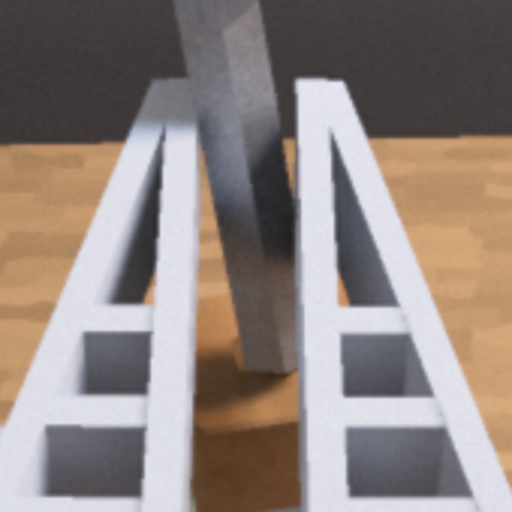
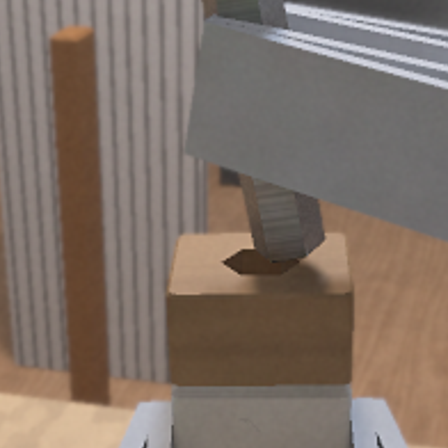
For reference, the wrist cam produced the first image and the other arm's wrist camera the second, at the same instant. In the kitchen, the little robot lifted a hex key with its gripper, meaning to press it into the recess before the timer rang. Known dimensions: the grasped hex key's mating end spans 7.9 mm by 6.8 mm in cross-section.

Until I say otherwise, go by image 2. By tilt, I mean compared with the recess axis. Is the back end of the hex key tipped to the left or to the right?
left

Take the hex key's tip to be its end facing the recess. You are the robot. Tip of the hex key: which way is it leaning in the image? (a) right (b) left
a

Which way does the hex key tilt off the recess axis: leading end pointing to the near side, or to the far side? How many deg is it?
Far side, 6°

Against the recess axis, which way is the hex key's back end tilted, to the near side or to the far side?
Near side

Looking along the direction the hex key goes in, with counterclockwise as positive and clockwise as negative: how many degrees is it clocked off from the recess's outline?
-5°

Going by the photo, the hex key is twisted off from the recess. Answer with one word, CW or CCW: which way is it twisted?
CW

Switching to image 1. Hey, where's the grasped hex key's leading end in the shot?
[281, 356]

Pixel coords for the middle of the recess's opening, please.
[274, 349]

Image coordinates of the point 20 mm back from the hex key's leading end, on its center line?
[244, 155]

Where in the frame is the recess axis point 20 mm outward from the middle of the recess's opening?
[268, 165]

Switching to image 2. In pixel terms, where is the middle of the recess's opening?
[260, 261]

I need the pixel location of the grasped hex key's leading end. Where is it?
[290, 247]

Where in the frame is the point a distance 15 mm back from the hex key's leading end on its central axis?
[265, 116]

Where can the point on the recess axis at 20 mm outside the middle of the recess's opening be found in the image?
[258, 75]

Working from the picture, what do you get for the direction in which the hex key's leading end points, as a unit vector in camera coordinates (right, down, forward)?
[0.19, 0.79, 0.58]

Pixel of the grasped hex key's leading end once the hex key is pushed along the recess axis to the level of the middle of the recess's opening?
[290, 261]

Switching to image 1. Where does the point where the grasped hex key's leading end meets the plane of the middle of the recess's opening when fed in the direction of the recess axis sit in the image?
[281, 370]

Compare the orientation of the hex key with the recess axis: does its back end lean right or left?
Left
